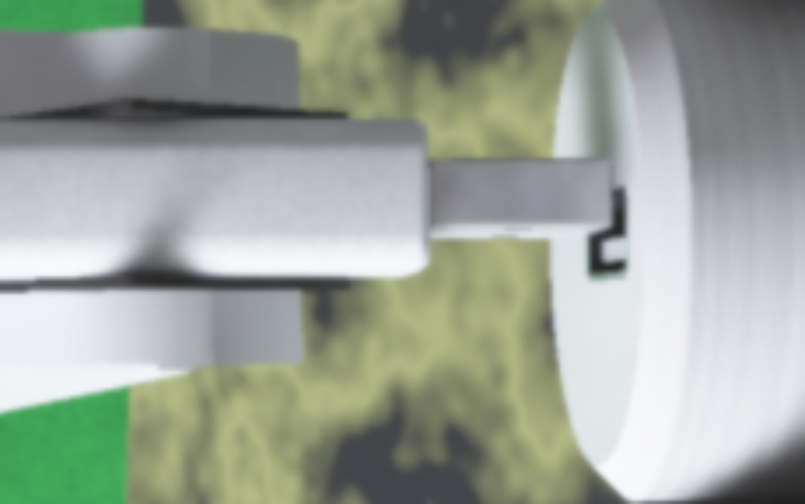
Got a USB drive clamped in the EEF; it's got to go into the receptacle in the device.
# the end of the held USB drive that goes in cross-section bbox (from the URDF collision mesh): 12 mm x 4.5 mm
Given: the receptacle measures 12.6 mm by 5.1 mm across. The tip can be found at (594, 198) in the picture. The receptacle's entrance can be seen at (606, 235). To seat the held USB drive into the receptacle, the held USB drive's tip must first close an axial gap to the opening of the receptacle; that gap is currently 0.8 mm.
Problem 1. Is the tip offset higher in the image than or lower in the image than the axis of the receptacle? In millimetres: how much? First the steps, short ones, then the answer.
Tip at (594, 198), receptacle at (606, 235)
Gap along the axis ≈ 0.8 mm
Pushed straight in, it lands at (607, 198)
Its miss has a component of 37.2 px up in the image
Scale that way ≈ 14.8 px/mm
Offset = 37.2 / 14.8 = 2.5 mm
Answer: Higher, 2.5 mm

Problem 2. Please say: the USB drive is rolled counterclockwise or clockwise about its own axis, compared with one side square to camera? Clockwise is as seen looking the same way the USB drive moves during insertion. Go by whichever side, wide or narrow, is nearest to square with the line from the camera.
Counterclockwise

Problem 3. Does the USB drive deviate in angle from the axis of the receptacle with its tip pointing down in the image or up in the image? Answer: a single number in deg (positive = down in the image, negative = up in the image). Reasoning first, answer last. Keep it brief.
Tip at (594, 198)
30 mm back along its center line: (150, 201)
If it were straight, that would be at (150, 201)
The difference has a component of 0.0 px up in the image
At about 14.9 px/mm, that's 0.0 / 14.9 = 0.0 mm
Its tail end leans asin(0.0 / 30) = 0° that way
Answer: 0

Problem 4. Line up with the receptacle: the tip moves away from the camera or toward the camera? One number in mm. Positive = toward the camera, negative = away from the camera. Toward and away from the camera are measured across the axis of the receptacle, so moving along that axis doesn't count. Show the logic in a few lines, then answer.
Tip at (594, 198), receptacle at (606, 235)
Gap along the axis ≈ 0.8 mm
Pushed straight in, it lands at (607, 198)
Its miss has a component of 0.5 px toward the camera
Scale that way ≈ 3.12 px/mm
Offset = 0.5 / 3.12 = 0.2 mm
Answer: -0.2

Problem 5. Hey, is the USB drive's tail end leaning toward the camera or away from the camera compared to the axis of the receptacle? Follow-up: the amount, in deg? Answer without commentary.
0°
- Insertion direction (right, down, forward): [1.00, -0.01, 0.03]
